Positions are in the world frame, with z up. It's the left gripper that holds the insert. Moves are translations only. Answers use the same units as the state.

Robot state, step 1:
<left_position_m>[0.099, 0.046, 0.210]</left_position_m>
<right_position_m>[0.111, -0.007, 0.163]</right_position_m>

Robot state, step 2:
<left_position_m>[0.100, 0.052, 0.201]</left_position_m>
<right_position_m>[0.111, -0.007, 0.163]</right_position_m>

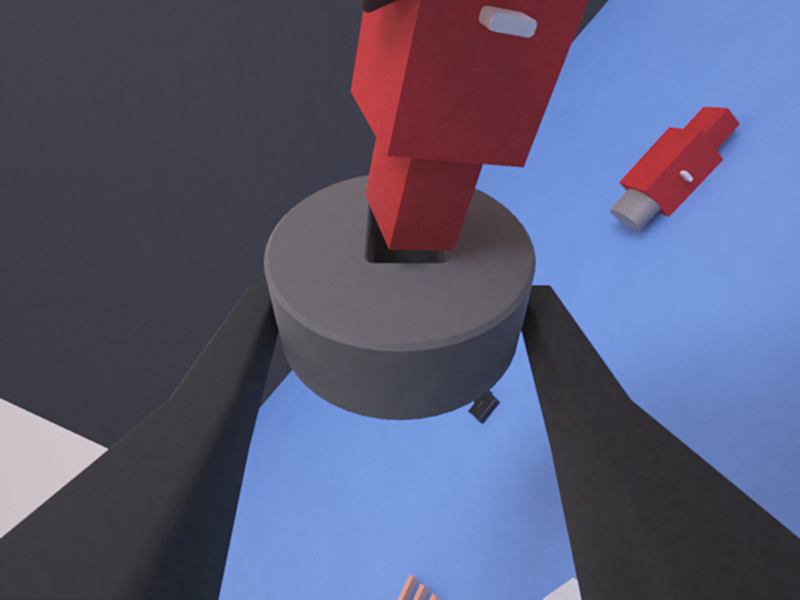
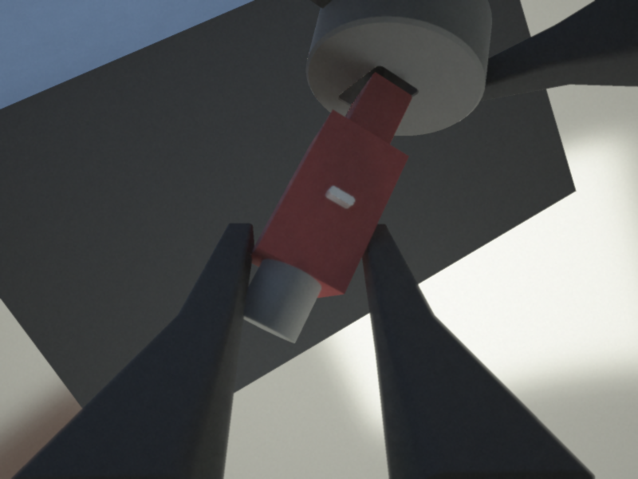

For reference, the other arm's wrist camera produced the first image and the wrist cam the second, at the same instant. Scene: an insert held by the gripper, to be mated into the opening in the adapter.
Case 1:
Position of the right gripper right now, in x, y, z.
[0.111, -0.007, 0.163]

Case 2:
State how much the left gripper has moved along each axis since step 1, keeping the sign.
[0.001, 0.006, -0.009]

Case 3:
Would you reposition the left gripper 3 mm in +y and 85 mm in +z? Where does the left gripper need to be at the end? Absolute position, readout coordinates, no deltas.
[0.100, 0.055, 0.286]
